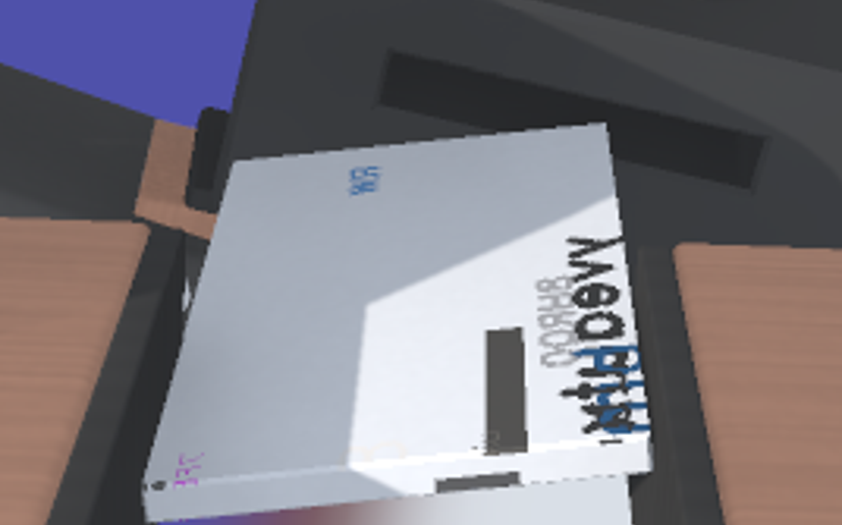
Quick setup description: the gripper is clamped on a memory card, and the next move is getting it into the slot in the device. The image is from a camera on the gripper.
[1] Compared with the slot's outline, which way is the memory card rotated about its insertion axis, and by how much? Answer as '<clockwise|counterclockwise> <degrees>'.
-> counterclockwise 20.2

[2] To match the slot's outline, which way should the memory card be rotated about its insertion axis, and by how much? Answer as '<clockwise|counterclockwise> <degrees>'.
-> clockwise 20.2

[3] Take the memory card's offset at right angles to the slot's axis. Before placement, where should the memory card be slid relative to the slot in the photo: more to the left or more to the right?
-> It should be slid more to the right.

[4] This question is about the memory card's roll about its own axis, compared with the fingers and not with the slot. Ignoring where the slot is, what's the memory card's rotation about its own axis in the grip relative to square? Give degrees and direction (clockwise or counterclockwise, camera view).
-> 9.0° counterclockwise
